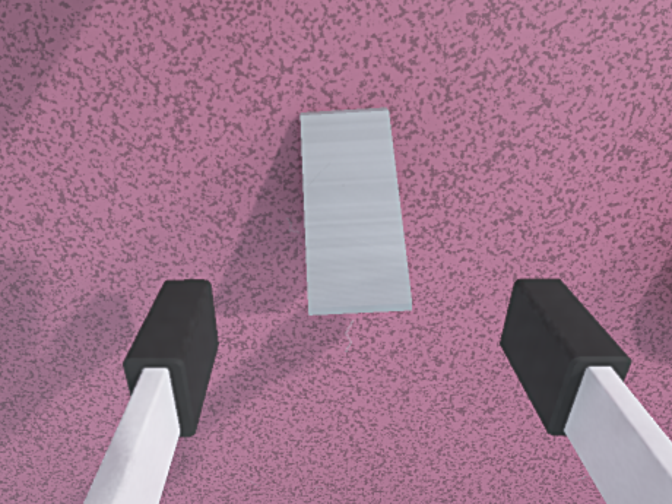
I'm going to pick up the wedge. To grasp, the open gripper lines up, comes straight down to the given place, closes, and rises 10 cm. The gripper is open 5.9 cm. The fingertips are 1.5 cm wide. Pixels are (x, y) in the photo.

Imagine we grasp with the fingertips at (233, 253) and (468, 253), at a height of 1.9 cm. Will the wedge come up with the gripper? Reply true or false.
true
